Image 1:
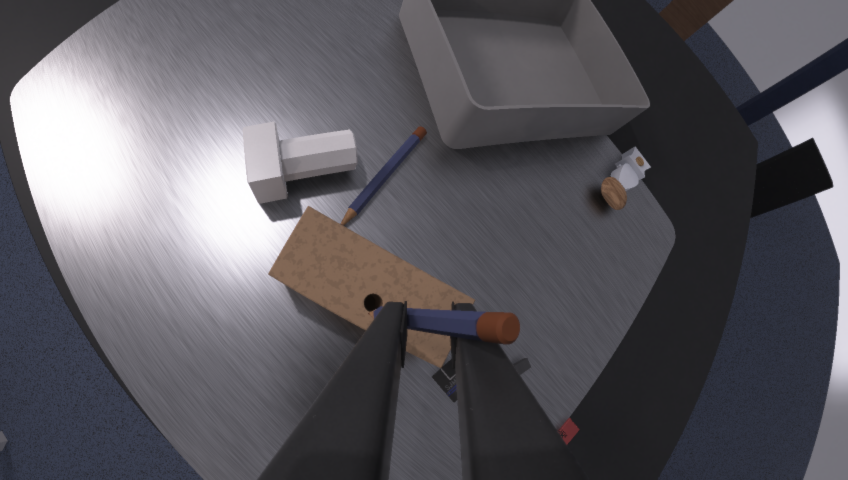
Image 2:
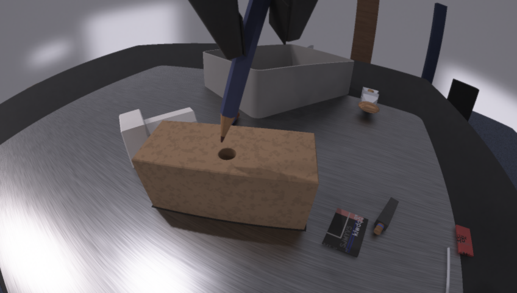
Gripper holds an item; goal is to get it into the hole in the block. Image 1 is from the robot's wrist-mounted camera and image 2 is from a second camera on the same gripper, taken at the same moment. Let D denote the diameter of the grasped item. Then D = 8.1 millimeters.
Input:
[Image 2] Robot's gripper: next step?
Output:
Tilt the item's rear end 16° left and 3° to the near side, pivoting on its leading end. Move the item 0.23 cm right and 0.54 cm to the far side. Then slide it straight in.
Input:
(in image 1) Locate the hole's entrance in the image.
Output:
[373, 303]
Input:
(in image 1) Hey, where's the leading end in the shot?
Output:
[368, 313]
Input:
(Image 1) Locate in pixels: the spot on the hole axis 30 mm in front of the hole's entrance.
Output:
[378, 304]
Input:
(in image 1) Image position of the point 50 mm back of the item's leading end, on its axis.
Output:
[417, 319]
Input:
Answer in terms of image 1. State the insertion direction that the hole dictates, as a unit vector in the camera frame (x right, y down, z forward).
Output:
[-0.22, 0.16, 0.96]
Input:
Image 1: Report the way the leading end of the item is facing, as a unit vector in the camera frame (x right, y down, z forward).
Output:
[-0.48, 0.14, 0.87]
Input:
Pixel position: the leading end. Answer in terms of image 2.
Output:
[221, 142]
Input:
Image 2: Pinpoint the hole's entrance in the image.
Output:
[227, 153]
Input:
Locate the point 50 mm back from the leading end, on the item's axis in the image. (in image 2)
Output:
[248, 39]
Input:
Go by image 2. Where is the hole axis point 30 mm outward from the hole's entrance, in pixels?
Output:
[222, 104]
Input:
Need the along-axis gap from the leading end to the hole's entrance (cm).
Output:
1.24 cm
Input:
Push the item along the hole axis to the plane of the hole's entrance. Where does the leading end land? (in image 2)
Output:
[223, 160]
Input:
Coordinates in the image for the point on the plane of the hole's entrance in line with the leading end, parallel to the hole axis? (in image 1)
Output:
[367, 312]
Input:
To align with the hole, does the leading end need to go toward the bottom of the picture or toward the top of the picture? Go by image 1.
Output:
Up
